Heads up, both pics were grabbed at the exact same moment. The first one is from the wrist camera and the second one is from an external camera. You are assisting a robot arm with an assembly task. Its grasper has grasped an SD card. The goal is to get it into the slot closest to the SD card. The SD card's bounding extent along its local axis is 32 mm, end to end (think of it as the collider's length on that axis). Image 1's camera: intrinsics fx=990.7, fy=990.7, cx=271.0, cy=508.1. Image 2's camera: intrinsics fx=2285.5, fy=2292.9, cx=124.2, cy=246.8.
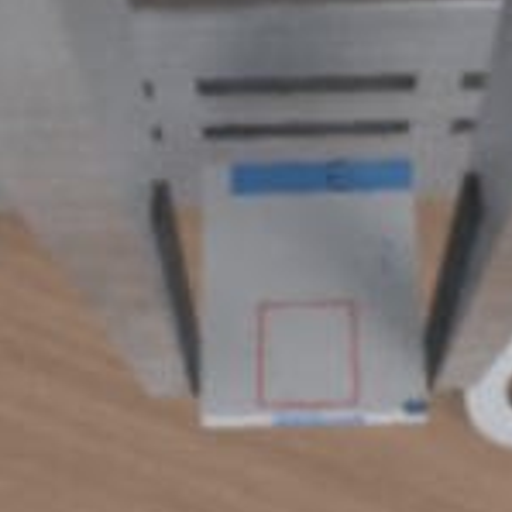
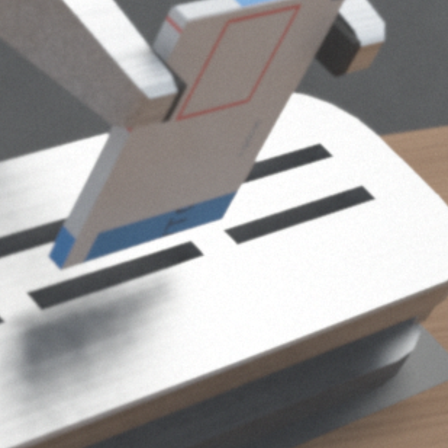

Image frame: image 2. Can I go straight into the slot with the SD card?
Yes. It's lined up and straight, so slide it straight in.
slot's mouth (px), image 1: (306, 129)
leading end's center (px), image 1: (306, 165)
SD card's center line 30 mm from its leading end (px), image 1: (313, 403)
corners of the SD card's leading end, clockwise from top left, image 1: (203, 163), (411, 157), (409, 168), (205, 174)
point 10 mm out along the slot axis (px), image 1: (307, 202)
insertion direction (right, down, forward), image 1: [-0.01, -0.95, 0.30]
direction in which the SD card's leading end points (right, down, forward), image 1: [-0.01, -0.95, 0.30]
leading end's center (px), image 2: (137, 238)
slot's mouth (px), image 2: (119, 273)
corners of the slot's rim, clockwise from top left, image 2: (25, 292), (191, 239), (206, 255), (41, 310)
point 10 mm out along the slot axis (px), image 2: (156, 203)
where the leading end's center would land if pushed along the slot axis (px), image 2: (119, 273)
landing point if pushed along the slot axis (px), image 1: (306, 129)
